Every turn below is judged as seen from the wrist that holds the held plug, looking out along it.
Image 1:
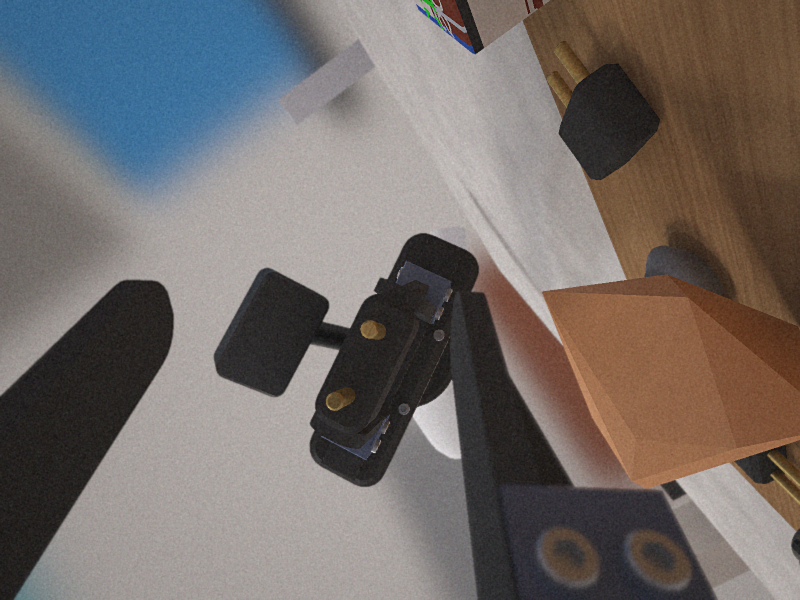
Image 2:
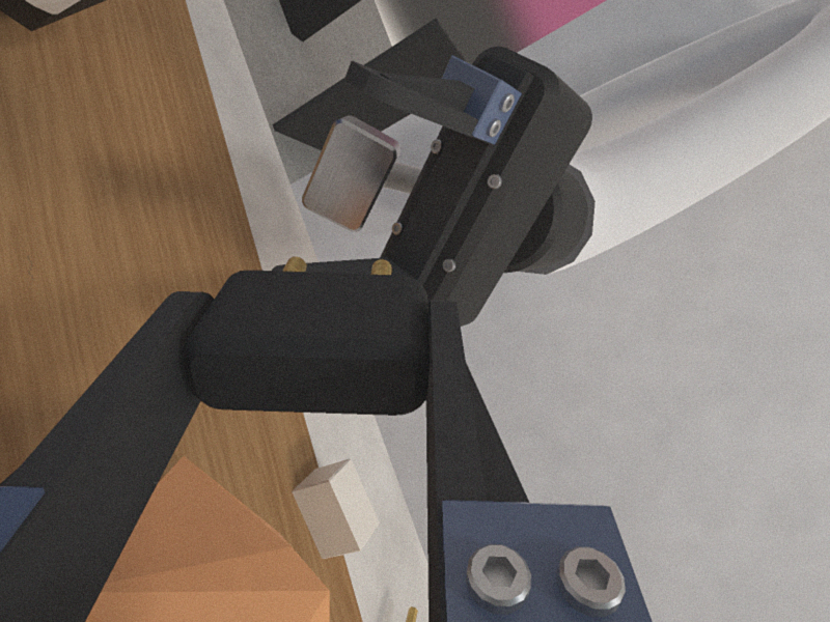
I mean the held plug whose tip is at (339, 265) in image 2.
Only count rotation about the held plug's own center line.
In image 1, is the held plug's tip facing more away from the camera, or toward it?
Toward
